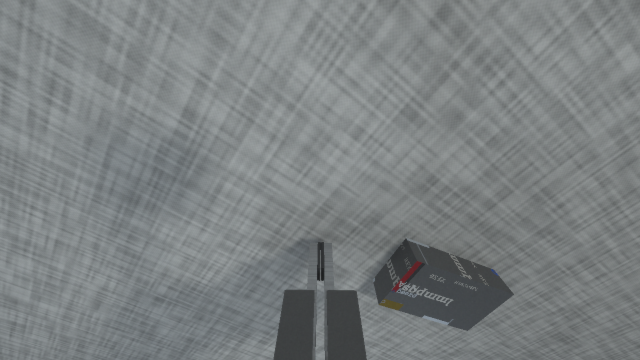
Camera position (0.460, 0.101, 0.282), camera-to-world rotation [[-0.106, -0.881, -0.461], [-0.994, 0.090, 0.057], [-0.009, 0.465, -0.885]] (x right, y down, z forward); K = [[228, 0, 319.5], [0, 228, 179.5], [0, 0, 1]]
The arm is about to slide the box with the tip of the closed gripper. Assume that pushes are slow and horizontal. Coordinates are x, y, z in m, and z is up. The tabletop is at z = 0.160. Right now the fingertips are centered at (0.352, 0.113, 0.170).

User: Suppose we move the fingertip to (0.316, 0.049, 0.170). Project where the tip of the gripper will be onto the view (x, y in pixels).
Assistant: (415, 279)

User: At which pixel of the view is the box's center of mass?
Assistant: (438, 286)

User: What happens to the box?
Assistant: It slides along with almost no turn.

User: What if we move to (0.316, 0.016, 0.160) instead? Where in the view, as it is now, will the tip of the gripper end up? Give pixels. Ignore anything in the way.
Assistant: (456, 264)
